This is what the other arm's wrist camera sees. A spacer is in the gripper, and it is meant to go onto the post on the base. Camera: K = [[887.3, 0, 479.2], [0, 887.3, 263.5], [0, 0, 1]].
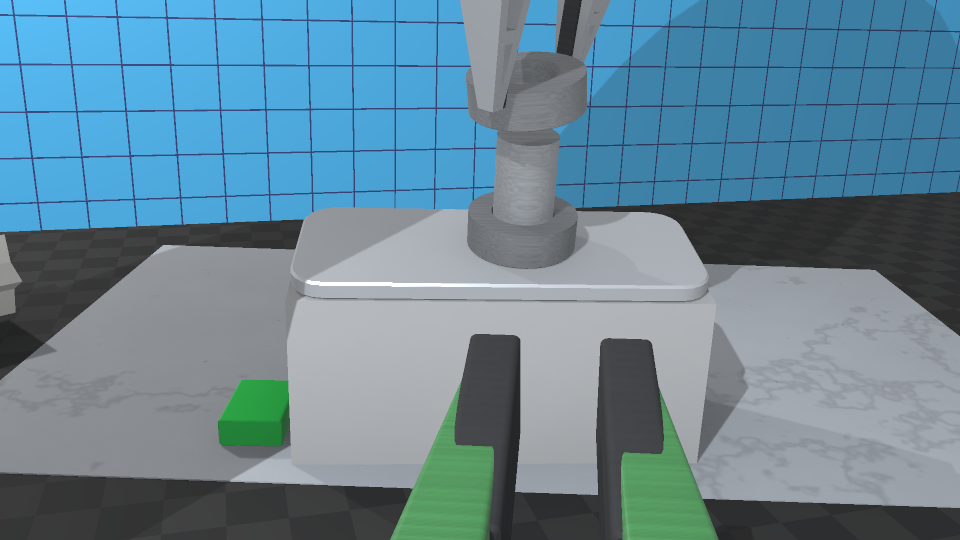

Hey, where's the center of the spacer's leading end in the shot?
[527, 108]
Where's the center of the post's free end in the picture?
[528, 134]
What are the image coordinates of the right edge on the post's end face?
[560, 136]
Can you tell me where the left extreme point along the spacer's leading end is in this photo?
[469, 110]
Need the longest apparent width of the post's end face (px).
63 px
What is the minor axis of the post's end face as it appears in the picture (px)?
22 px
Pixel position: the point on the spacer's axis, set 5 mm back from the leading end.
[526, 90]
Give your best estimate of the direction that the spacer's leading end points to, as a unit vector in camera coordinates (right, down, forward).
[0.07, 0.85, 0.52]
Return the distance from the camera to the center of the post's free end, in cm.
23.7 cm
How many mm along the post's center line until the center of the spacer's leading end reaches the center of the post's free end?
8.4 mm
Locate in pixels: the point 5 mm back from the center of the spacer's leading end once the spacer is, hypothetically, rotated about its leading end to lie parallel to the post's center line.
[529, 89]
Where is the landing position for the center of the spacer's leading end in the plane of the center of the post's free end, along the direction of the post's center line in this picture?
[525, 139]
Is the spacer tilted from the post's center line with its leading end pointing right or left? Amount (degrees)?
Right, 6°
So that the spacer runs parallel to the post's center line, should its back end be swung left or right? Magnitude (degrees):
Right, 6°
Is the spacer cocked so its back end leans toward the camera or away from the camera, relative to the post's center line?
Toward
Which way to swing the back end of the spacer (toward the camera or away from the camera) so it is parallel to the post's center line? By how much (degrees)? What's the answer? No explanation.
Away, 4°
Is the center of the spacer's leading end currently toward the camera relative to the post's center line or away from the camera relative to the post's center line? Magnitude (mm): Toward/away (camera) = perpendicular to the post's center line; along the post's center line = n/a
Toward, 3.8 mm
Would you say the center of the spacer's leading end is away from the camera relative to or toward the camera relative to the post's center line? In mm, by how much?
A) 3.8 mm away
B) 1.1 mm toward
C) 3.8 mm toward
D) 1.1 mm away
C
